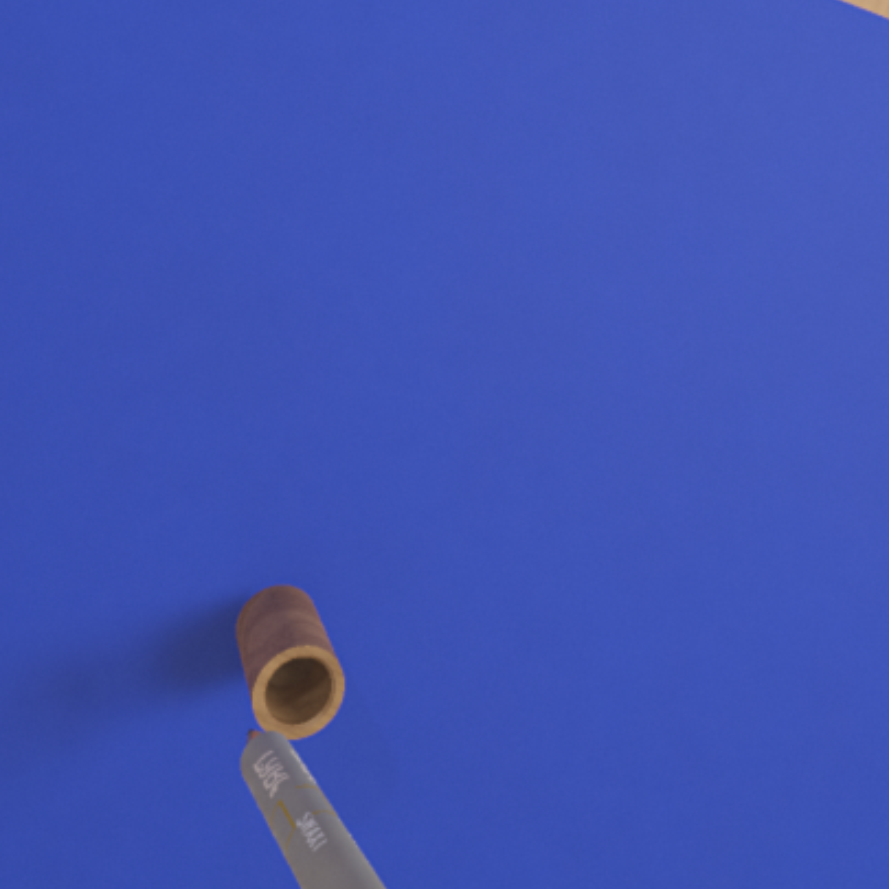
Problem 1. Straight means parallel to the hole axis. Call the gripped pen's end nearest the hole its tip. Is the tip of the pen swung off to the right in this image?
No.
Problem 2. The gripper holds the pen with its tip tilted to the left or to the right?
The tip is tilted to the left.
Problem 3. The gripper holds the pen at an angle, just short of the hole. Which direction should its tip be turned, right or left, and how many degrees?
Right, 7.3 degrees
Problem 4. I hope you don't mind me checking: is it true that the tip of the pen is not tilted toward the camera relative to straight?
Yes
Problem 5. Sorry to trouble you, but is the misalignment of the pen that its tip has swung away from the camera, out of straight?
Yes
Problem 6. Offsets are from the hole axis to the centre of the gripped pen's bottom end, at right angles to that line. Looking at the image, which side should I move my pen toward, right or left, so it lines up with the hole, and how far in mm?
Right, 12.0 mm
